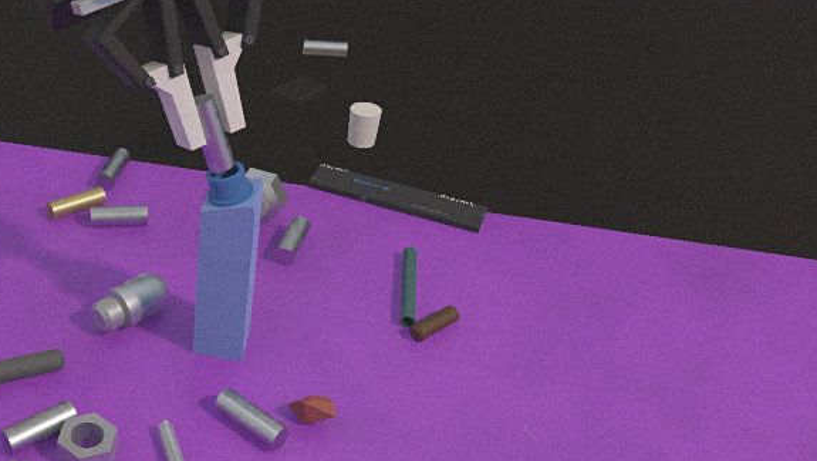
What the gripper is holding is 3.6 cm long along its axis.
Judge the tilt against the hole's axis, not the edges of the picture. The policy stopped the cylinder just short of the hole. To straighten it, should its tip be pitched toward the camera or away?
Its tip should be pitched away from the camera.

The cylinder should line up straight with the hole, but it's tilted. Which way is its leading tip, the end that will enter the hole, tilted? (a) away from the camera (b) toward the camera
b

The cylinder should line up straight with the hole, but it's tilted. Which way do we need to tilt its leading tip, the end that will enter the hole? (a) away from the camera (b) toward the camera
a

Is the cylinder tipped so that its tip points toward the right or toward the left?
Its tip points toward the right.

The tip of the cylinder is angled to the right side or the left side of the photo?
It is angled to the right side.

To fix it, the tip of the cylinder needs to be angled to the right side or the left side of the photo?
It needs to be angled to the left side.
